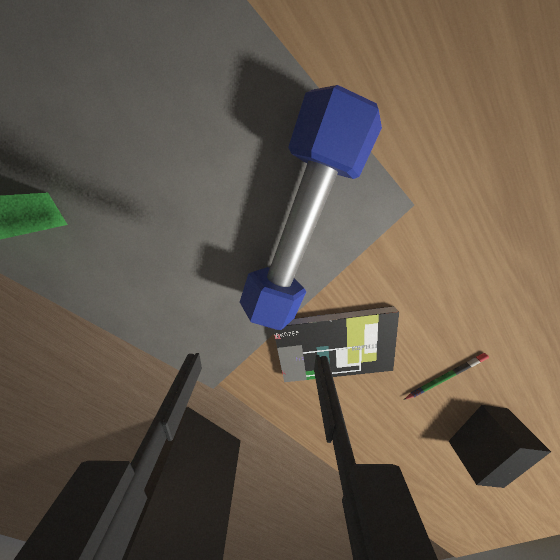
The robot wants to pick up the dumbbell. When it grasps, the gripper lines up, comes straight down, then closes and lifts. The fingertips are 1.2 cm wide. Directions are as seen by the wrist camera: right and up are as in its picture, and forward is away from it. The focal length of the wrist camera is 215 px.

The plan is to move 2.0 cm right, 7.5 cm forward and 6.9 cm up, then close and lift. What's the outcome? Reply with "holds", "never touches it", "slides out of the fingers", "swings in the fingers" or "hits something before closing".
swings in the fingers

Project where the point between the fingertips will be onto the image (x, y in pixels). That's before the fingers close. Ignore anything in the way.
[288, 253]

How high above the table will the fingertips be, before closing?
2.2 cm
